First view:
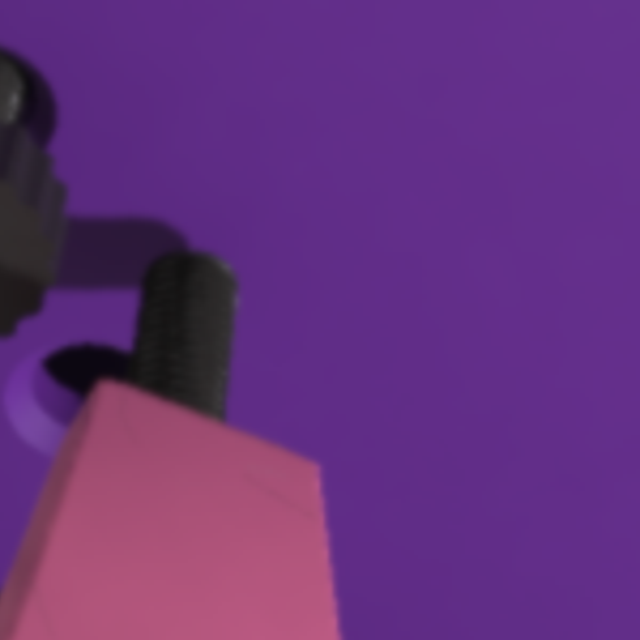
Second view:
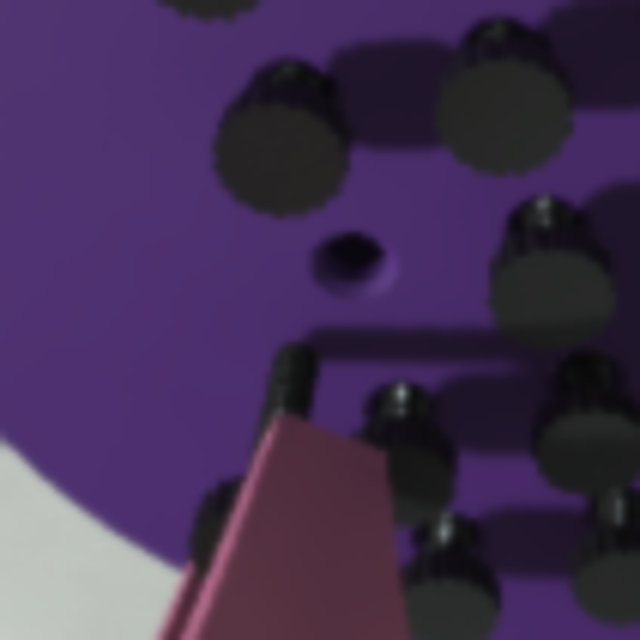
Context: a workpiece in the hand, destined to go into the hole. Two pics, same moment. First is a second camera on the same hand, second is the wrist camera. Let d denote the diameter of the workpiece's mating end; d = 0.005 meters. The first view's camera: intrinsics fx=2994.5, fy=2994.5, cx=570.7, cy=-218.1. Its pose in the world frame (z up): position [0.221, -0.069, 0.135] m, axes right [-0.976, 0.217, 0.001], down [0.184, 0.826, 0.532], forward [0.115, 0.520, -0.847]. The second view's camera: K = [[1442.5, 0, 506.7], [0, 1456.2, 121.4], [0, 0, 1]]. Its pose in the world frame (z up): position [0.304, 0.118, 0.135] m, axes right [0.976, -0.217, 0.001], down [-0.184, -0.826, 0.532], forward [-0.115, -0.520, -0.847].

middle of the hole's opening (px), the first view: [90, 404]
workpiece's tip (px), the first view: [190, 282]
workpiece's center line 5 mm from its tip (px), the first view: [181, 353]
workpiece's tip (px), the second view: [297, 358]
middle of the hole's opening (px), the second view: [353, 265]
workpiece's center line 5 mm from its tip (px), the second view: [290, 391]
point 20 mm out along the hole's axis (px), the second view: [333, 405]
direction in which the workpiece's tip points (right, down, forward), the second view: [0.02, -0.51, 0.86]
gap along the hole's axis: 2.1 mm
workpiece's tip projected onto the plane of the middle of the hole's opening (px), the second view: [300, 344]
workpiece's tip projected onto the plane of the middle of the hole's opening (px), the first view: [195, 254]
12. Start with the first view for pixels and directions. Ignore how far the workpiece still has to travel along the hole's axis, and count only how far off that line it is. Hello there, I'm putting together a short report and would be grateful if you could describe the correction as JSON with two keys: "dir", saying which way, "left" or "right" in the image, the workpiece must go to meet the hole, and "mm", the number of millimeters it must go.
{"dir": "left", "mm": 4.0}
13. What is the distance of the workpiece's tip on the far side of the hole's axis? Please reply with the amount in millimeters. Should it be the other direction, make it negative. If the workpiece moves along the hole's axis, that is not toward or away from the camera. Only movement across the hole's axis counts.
-11.3
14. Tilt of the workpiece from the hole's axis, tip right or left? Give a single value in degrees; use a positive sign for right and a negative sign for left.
-1
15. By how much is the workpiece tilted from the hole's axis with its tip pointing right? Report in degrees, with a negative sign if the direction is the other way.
-1
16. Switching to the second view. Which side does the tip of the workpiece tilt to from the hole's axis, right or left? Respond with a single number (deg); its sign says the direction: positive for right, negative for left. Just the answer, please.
1
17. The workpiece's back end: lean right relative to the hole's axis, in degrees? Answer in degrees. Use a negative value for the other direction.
-1
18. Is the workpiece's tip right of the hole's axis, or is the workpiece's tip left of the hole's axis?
left
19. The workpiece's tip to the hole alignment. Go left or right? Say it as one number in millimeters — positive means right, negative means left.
4.1
